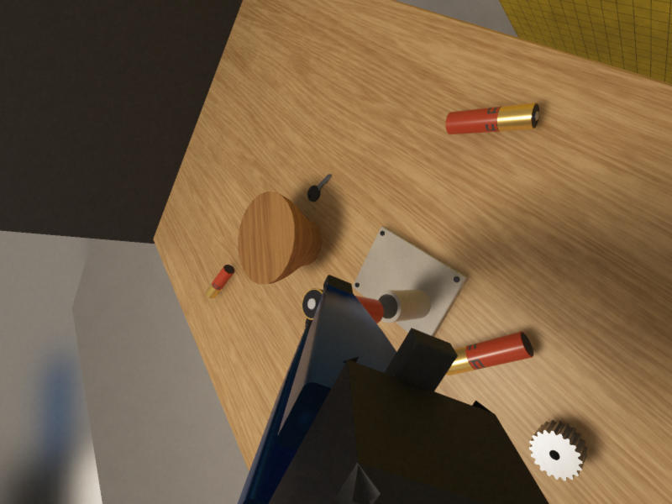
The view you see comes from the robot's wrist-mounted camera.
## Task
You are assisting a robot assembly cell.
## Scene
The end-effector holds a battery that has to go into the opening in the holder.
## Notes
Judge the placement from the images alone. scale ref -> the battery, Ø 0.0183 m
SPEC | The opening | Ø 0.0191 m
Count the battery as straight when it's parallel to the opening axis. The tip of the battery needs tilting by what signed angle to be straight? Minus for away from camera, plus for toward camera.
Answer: +5°
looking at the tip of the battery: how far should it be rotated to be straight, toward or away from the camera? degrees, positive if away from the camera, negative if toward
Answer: -5°
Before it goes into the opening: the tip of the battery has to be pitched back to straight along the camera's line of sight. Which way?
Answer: Toward the lens
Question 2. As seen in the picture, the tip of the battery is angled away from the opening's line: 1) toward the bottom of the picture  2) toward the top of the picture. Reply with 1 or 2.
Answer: 1
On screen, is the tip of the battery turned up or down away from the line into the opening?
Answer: down
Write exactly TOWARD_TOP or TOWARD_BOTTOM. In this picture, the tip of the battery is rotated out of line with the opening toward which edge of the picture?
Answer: TOWARD_BOTTOM
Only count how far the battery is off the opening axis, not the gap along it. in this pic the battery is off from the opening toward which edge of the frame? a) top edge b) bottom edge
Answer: b
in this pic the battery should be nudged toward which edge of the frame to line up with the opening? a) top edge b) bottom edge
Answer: a
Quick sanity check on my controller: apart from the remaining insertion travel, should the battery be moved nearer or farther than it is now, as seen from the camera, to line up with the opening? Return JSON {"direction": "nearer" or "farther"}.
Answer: {"direction": "farther"}
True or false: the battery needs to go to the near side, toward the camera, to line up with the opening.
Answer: False
